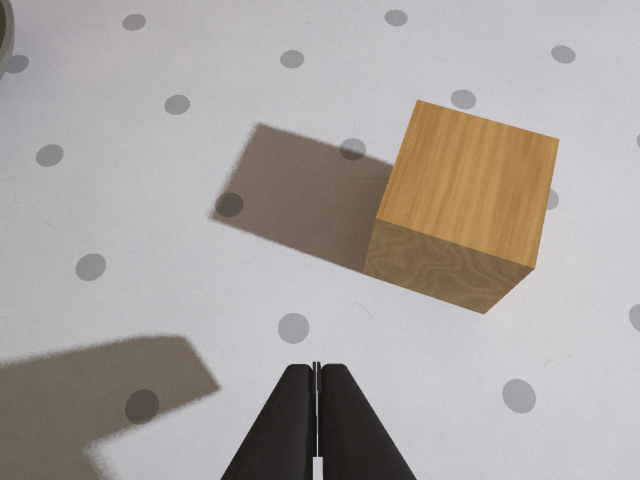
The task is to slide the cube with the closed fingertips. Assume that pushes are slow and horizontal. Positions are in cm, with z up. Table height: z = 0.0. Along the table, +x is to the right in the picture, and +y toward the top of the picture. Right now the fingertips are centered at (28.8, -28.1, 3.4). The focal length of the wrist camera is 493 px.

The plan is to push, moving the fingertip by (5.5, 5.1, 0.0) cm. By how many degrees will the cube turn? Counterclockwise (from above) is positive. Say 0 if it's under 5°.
33

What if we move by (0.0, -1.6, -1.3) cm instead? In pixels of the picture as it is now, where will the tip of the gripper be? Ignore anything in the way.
(316, 461)

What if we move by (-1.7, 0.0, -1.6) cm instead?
(257, 399)

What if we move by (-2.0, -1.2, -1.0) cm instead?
(241, 444)

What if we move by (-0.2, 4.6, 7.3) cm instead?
(301, 27)
